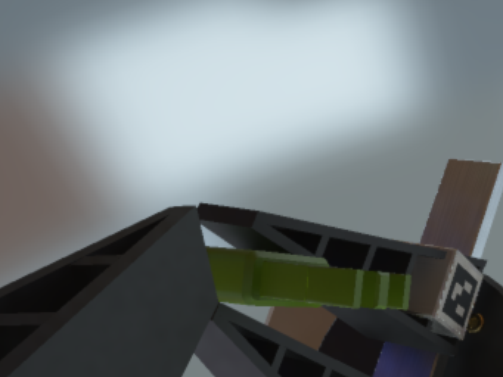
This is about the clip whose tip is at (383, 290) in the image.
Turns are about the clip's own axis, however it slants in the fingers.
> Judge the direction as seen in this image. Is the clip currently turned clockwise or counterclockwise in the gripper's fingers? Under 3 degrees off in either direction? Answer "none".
Counterclockwise

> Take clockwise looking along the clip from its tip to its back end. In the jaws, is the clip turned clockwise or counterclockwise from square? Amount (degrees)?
Counterclockwise, 19 degrees

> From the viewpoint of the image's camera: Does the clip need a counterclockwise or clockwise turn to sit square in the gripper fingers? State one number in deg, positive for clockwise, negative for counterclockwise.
19
